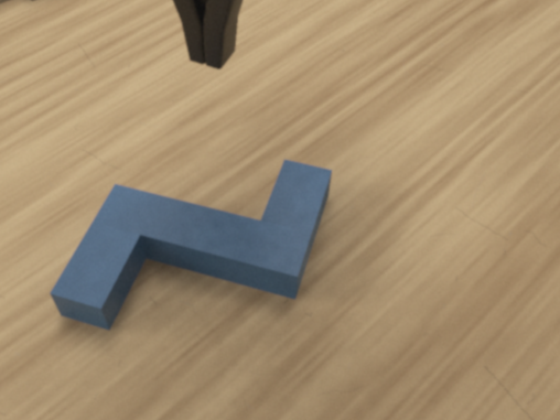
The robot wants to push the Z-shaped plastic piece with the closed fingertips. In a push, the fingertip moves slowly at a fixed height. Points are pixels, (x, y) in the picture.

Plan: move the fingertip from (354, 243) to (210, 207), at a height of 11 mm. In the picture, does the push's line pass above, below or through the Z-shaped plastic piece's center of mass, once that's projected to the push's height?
Above it

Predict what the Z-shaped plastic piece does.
It slides, and turns counterclockwise by about 15° (seen from above).
